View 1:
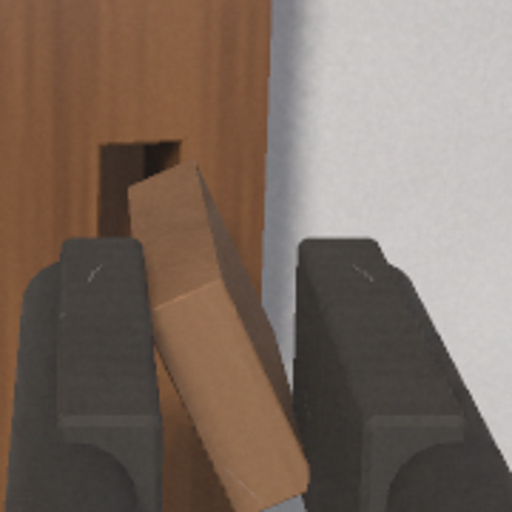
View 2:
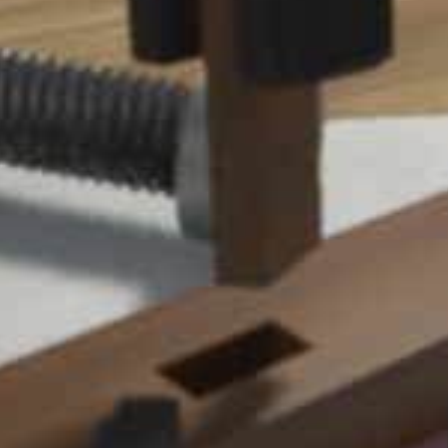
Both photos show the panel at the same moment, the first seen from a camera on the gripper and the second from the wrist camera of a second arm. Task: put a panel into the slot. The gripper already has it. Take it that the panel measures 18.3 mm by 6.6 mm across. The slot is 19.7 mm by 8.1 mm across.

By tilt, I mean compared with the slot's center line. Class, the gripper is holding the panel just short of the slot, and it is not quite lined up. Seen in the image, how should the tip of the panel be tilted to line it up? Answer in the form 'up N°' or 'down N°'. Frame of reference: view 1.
up 3°
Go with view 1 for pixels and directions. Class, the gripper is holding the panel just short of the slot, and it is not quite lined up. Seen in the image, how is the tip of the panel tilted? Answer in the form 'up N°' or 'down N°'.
down 3°
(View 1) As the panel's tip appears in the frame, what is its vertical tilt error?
Tip tilted down
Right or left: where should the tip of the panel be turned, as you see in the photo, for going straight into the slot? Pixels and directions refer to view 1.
left
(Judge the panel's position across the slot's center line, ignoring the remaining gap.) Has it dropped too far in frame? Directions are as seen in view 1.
No
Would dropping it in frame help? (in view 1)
Yes
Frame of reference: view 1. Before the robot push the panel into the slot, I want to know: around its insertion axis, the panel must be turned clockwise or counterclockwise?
Clockwise
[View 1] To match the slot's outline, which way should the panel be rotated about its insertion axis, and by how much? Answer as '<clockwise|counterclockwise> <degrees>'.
clockwise 25
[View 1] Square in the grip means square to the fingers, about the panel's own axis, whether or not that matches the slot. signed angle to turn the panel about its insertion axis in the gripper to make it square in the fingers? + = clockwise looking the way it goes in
+25°
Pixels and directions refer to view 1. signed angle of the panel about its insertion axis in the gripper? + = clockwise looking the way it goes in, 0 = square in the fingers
-25°
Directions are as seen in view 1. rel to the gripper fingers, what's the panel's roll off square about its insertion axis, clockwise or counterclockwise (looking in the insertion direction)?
counterclockwise
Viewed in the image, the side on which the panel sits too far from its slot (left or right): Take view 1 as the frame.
Right
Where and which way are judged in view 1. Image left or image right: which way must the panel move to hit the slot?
Image left
